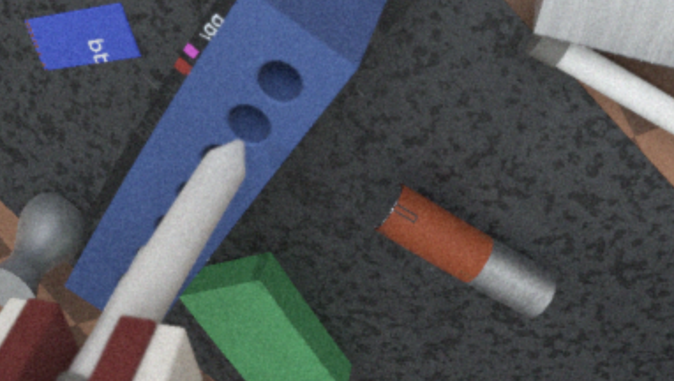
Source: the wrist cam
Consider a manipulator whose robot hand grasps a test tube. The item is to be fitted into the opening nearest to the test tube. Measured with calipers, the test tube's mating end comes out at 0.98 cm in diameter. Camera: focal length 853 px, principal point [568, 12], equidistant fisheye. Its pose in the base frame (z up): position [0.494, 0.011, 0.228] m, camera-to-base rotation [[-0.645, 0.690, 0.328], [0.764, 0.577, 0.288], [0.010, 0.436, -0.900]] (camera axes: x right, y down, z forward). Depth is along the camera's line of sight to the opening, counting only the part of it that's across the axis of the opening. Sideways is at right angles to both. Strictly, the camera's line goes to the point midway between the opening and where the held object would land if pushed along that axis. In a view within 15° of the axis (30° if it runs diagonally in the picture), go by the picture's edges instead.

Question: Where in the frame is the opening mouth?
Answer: [248, 125]
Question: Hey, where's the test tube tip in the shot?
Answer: [239, 144]
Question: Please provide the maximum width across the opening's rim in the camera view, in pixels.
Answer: 45
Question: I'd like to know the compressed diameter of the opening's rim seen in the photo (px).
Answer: 35
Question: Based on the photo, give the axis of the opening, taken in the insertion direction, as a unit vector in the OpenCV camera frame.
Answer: [-0.01, -0.44, 0.90]
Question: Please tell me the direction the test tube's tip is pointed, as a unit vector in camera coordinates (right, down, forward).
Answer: [0.08, -0.46, 0.88]
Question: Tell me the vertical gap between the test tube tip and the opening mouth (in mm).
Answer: 6.7
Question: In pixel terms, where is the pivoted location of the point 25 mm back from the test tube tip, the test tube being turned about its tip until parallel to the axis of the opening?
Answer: [203, 212]
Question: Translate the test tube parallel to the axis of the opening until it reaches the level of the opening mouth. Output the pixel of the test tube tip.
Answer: [248, 127]
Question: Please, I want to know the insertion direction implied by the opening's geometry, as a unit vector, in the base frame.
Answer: [0.00, 0.00, -1.00]
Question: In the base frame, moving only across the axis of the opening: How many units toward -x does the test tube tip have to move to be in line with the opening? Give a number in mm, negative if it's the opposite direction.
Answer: 0.6
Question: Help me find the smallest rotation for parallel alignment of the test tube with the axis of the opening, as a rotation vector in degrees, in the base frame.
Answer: [-3, -4, 0]
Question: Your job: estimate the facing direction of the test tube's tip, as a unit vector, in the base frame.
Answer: [-0.08, 0.05, -1.00]
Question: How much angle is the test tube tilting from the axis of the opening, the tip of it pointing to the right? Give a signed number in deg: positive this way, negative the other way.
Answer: 3
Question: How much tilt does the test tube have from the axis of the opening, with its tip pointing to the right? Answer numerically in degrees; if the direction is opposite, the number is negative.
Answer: 3
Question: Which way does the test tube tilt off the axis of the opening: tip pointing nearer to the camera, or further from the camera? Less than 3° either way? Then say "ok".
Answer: nearer
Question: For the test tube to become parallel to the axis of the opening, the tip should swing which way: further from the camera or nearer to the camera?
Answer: further
